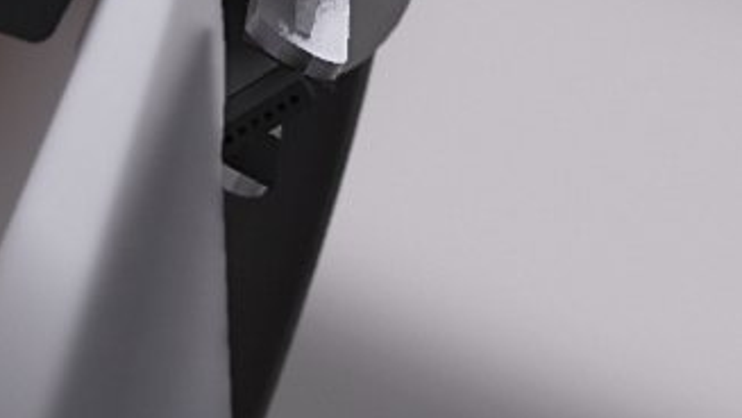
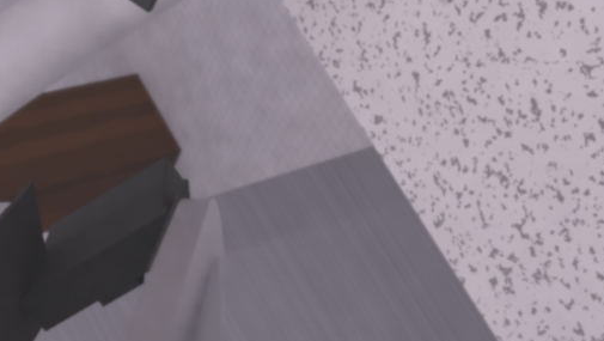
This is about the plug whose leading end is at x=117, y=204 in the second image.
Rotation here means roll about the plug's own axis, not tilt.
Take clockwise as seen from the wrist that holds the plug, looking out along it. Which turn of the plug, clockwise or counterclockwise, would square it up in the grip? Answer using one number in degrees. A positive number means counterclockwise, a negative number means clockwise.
-28
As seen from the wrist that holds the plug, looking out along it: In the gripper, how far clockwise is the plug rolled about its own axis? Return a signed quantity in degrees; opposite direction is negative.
-28
